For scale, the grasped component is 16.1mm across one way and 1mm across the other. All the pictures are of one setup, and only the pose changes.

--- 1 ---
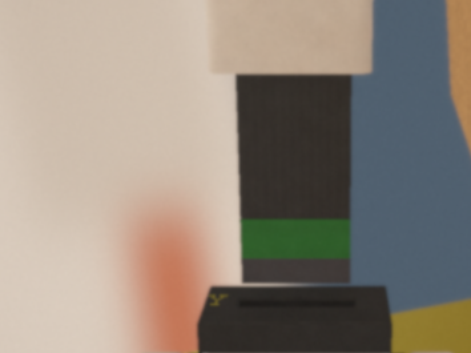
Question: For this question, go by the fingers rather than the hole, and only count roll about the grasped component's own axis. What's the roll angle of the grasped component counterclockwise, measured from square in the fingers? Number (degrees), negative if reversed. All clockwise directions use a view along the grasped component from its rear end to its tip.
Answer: 0
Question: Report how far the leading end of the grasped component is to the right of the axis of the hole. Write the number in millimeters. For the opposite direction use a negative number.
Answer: 0.0

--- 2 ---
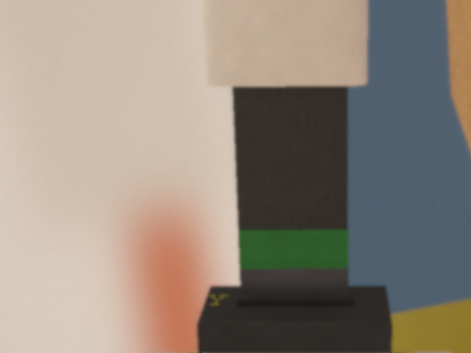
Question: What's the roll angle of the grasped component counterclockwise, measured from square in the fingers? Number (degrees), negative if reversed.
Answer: 0
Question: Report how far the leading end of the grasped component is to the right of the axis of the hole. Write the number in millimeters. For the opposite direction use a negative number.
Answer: -0.3
